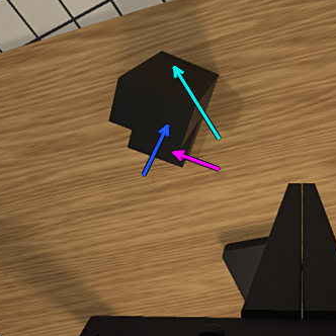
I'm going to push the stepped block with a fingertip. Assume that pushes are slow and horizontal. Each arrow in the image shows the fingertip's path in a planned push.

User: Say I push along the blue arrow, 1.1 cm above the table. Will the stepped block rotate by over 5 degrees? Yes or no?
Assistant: No

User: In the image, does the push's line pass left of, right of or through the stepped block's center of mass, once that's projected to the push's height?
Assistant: Through it

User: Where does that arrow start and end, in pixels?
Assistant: From (143, 174) to (167, 126)
